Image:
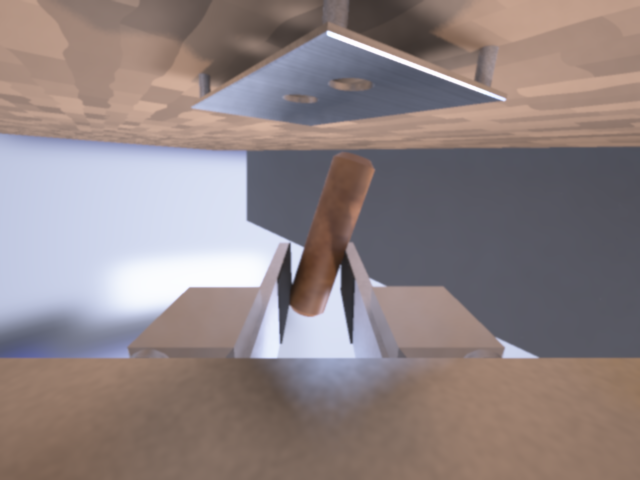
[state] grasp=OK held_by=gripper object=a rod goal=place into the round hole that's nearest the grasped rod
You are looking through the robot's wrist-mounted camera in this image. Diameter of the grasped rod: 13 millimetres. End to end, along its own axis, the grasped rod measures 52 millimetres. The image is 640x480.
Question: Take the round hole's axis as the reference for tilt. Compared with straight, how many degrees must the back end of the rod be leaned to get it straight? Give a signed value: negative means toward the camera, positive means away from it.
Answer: +4°
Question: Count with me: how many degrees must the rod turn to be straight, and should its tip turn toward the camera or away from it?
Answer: 4 degrees, toward the camera.
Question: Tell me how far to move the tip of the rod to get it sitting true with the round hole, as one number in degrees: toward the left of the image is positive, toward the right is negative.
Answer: 14°
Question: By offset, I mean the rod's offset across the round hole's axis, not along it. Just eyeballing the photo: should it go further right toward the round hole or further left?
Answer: It should go further left.
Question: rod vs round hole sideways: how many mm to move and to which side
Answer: 3.3 mm, left
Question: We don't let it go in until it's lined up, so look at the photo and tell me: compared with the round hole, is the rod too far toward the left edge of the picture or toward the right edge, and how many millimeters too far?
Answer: Toward the right edge, 3.3 mm
